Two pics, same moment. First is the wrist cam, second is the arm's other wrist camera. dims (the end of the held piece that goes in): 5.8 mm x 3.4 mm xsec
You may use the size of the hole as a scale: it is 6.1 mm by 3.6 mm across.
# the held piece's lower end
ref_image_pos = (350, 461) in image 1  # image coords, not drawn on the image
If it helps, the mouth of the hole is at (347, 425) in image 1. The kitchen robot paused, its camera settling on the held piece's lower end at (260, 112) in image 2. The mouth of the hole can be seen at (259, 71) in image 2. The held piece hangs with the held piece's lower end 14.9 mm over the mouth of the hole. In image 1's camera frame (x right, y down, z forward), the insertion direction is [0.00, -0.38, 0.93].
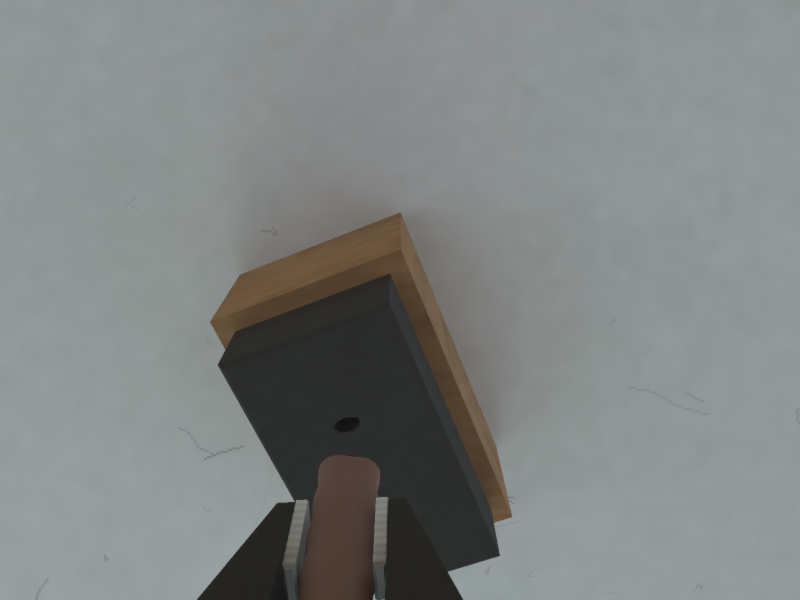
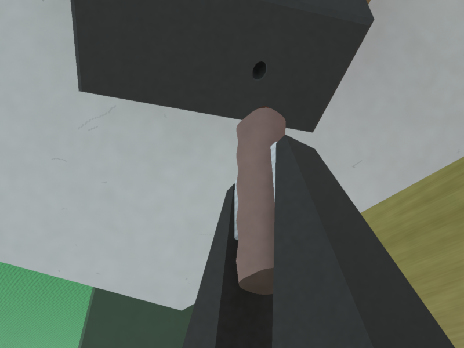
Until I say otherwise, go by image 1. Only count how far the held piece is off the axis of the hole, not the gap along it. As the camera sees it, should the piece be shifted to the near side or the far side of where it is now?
the far side

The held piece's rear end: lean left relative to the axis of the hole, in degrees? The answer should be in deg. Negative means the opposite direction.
0.0

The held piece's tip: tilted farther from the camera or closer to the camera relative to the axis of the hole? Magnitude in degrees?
0.0°

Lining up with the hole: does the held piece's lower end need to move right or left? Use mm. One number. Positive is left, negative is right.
1.7

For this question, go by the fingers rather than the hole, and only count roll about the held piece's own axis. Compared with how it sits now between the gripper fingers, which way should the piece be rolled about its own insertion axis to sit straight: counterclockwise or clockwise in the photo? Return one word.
counterclockwise

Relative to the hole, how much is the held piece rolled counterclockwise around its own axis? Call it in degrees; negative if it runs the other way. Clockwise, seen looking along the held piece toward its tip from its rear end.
-28.3

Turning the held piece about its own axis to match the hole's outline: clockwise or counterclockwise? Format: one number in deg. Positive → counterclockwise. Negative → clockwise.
28.3

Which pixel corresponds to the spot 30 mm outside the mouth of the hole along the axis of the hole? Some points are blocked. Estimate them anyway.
(335, 514)

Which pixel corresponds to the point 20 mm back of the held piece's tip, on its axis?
(343, 529)

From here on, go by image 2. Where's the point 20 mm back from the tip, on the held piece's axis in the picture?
(263, 172)

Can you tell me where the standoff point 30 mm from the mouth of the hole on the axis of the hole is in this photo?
(264, 150)

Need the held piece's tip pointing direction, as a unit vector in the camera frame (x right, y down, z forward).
[0.01, -0.77, 0.64]

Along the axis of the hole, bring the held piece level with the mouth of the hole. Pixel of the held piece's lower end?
(257, 77)

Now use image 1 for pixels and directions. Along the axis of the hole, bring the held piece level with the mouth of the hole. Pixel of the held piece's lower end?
(355, 421)
